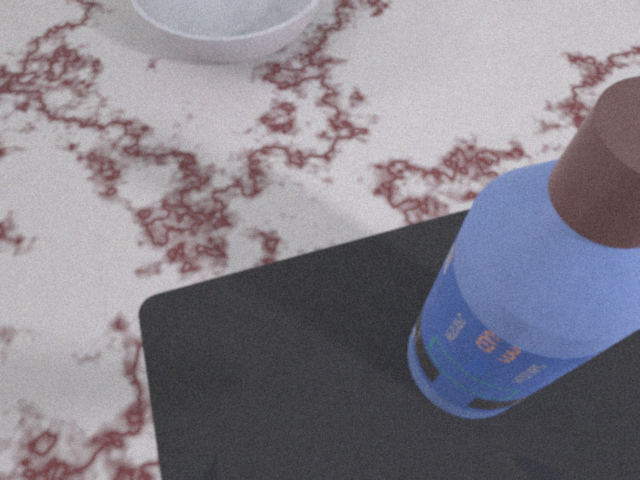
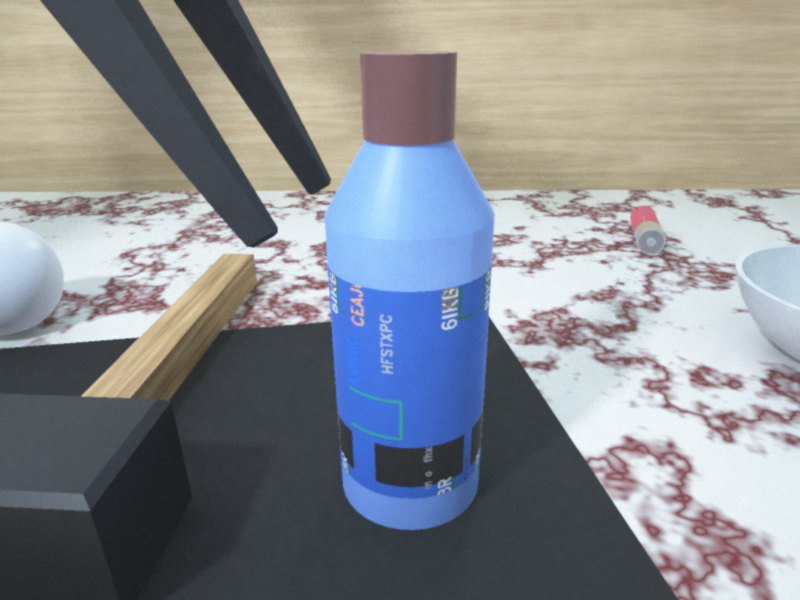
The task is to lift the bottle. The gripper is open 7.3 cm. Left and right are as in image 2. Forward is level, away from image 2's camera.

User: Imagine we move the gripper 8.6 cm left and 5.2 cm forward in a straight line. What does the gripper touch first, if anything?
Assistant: Nothing
